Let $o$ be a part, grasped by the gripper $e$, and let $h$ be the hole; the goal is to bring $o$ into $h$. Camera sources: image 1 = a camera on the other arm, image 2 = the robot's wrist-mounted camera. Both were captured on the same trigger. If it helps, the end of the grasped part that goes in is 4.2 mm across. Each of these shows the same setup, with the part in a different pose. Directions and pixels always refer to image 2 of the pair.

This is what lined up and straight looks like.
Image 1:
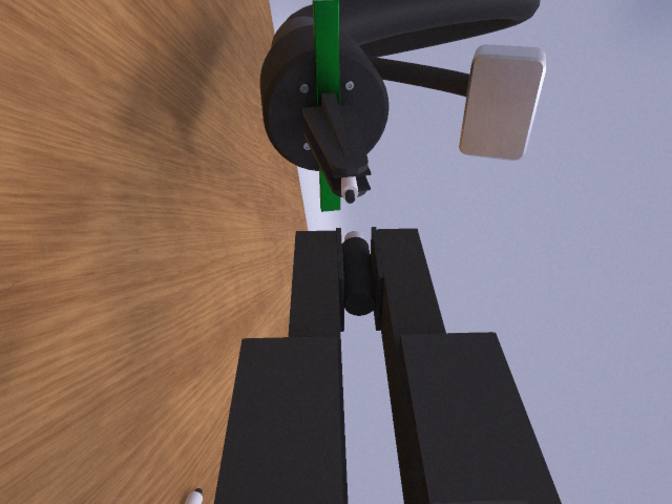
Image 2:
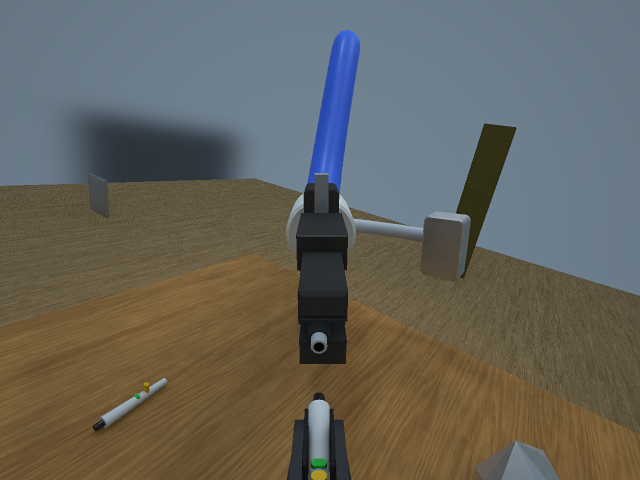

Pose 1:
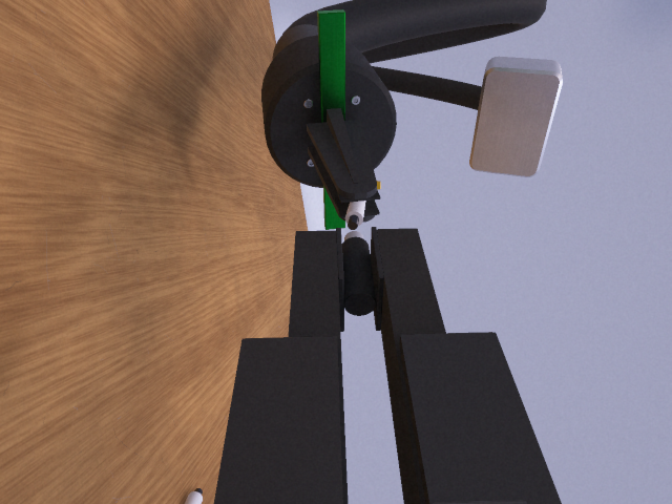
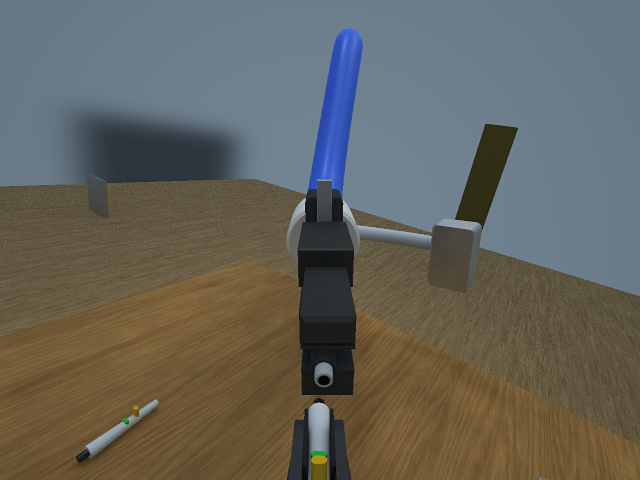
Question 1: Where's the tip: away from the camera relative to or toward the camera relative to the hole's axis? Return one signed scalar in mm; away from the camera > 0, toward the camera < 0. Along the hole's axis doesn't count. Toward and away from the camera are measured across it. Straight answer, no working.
-0.1
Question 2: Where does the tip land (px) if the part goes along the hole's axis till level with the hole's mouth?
(318, 380)
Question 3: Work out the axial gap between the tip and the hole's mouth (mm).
11.2 mm

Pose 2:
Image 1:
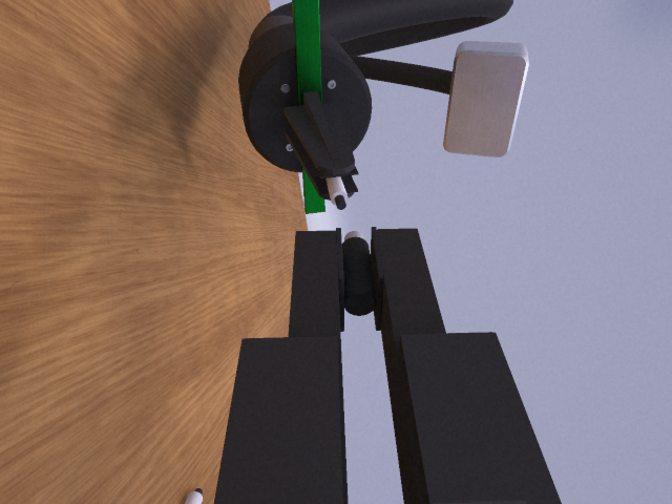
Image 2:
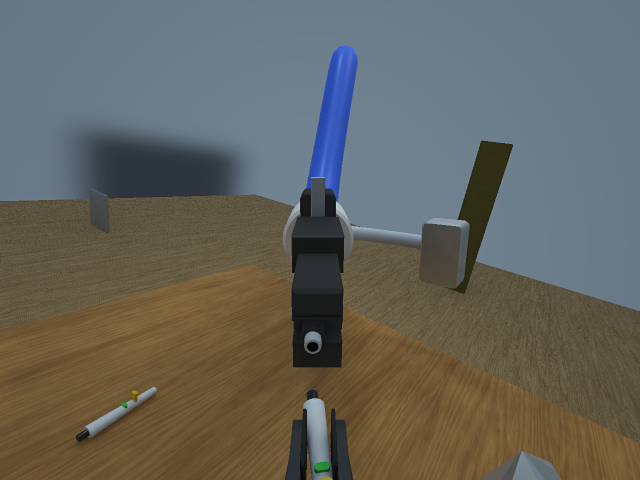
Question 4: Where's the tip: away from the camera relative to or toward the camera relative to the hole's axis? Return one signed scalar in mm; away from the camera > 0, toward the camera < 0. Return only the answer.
+3.9
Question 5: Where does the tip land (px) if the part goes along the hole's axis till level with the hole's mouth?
(313, 354)
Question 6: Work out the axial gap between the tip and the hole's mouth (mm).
22.8 mm

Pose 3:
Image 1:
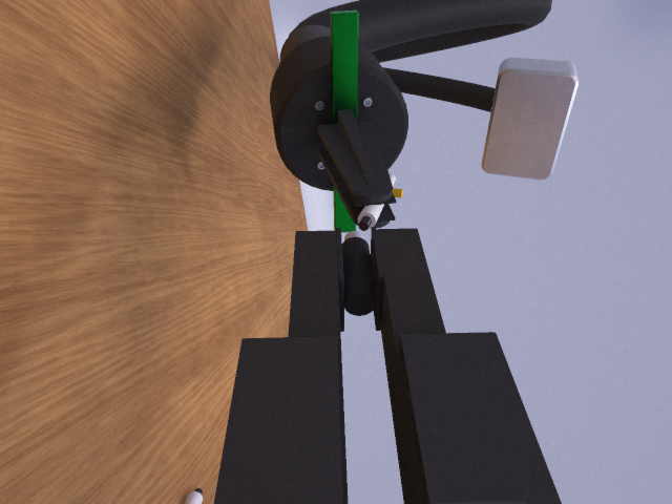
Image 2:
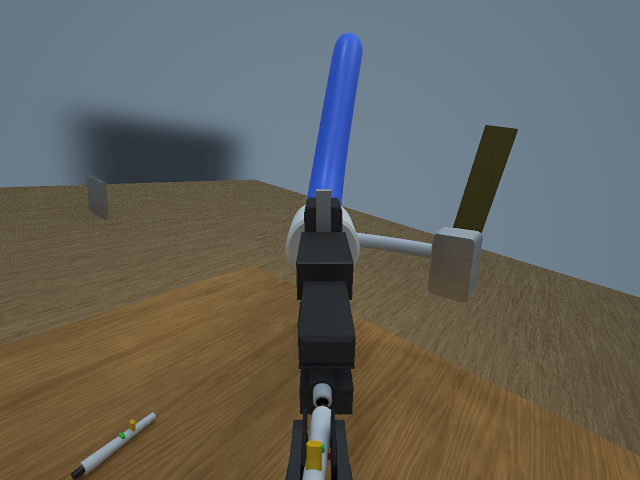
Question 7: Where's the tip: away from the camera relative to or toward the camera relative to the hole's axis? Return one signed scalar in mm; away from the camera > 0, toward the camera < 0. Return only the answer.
-4.0
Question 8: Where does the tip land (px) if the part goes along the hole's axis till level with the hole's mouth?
(323, 394)
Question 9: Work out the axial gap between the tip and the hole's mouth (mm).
7.2 mm

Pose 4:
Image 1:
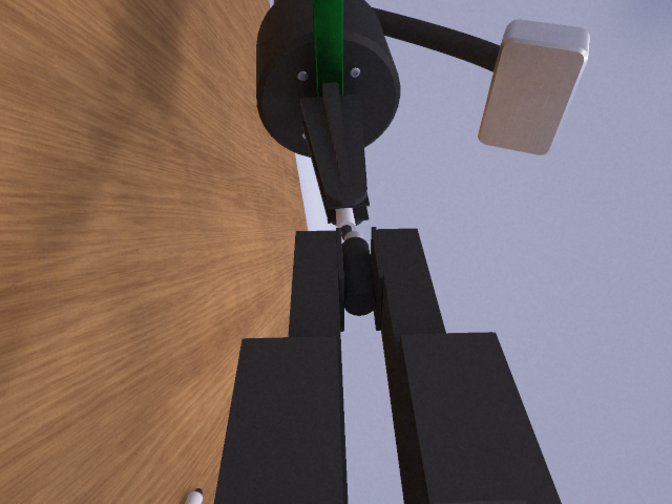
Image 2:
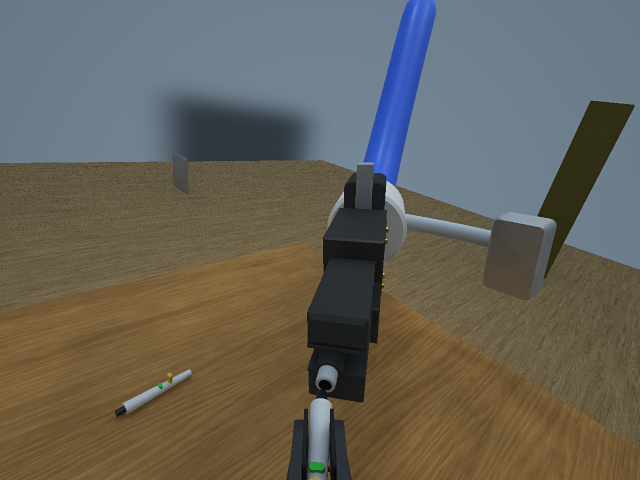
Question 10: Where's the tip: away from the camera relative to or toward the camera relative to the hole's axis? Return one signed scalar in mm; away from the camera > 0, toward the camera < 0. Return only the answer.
+2.4
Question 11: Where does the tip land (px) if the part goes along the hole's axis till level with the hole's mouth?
(322, 389)
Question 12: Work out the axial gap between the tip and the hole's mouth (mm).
1.7 mm
